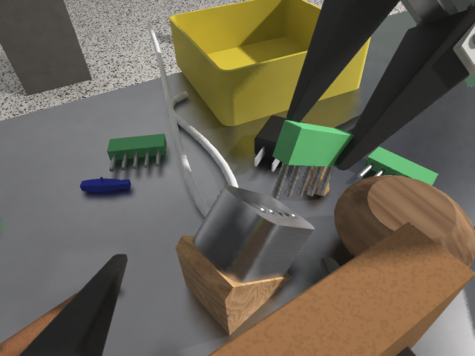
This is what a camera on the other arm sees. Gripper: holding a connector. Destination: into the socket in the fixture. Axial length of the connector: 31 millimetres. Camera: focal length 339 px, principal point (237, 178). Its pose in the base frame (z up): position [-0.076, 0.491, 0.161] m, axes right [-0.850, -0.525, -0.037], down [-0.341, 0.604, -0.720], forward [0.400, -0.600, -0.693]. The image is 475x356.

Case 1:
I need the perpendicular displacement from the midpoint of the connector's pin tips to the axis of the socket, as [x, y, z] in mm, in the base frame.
[3.2, -2.5, -1.5]
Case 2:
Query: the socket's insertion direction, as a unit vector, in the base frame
[0.20, 0.68, -0.71]
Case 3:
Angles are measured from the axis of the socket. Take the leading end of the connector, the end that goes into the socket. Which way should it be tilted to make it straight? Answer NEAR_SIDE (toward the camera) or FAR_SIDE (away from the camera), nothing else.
NEAR_SIDE
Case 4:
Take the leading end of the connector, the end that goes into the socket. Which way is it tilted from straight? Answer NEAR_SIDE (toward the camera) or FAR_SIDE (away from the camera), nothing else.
FAR_SIDE
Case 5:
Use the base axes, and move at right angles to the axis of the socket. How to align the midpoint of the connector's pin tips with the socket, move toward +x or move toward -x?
+x
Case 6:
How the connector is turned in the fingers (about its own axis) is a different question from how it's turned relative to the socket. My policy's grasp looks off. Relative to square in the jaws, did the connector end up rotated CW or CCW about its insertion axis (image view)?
CCW
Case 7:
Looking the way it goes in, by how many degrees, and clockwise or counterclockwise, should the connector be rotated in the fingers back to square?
It should be rotated 29° clockwise back to square.
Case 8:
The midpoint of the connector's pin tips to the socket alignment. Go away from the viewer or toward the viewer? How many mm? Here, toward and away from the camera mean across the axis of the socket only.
Can't tell exactly from this view: somewhere between 0.0 mm and 11.0 mm away. I'd look again from closer, or from another side.
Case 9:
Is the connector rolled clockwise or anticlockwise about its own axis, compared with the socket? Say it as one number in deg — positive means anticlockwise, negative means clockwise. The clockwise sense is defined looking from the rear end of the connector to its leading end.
-8
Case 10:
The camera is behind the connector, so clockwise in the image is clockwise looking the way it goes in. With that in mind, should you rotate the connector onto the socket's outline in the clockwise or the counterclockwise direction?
Rotate it in the counterclockwise direction.
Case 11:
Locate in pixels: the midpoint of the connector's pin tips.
(298, 195)
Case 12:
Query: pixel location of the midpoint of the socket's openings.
(280, 213)
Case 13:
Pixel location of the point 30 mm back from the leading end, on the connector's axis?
(323, 131)
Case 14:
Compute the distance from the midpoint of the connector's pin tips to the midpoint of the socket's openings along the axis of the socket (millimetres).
12.3 mm
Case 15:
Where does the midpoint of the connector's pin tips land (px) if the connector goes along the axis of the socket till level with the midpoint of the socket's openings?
(284, 218)
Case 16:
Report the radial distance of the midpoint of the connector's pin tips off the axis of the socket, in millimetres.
4.3 mm
